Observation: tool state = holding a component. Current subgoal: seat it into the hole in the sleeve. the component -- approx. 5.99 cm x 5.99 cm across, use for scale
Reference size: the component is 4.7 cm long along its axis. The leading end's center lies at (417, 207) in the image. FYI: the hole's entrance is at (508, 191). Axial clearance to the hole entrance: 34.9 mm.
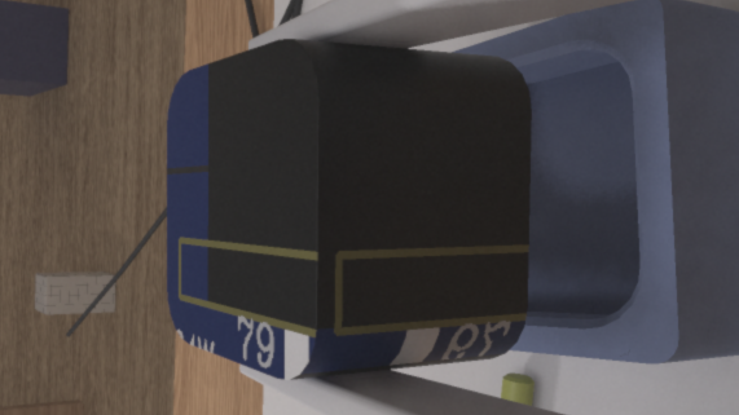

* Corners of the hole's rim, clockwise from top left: (412, 94), (623, 35), (636, 322), (419, 311)
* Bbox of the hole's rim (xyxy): [412, 35, 636, 322]
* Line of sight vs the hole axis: 40.0 degrees
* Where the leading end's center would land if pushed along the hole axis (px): (527, 210)
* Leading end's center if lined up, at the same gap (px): (399, 187)
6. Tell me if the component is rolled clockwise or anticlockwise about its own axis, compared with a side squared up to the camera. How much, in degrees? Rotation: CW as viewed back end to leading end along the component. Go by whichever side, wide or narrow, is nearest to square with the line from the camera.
1.0 degrees clockwise
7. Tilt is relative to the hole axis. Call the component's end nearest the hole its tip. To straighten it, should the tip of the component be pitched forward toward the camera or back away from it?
The tip should be pitched back away from the camera.
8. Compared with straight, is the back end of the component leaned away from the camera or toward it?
Away from the camera
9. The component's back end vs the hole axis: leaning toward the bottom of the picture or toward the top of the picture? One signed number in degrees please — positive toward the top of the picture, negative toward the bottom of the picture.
-1.6
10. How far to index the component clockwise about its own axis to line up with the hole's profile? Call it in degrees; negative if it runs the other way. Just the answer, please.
-5.2
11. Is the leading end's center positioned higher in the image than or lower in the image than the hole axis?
Lower
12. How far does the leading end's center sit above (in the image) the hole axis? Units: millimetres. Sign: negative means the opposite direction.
-4.3
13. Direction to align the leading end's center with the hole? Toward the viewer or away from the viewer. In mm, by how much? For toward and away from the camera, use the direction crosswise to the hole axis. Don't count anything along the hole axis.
5.8 mm away
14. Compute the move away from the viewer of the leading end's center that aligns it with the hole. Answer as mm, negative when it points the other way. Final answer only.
5.8
